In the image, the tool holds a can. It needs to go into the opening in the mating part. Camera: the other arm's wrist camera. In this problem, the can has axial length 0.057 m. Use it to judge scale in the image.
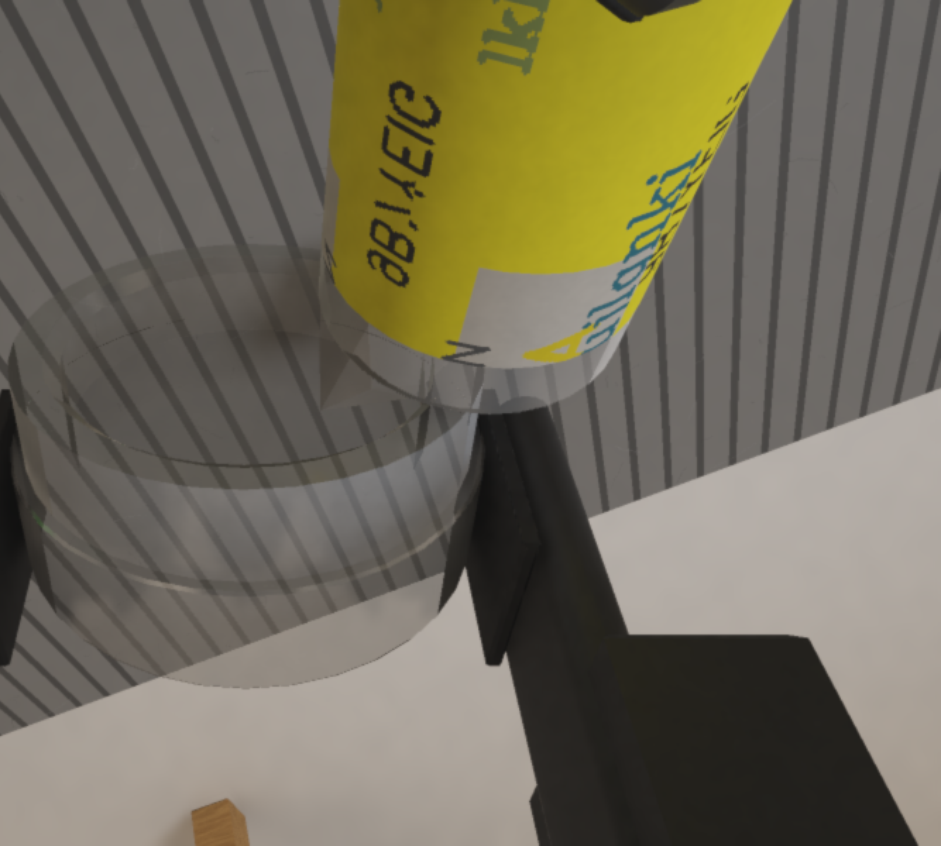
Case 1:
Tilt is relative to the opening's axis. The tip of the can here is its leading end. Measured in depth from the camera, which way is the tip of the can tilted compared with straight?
Away from the camera
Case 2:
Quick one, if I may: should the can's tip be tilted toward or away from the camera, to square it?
Toward
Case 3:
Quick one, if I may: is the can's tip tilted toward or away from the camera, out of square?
Away
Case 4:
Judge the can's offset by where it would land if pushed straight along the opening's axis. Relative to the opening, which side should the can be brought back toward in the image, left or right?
Left
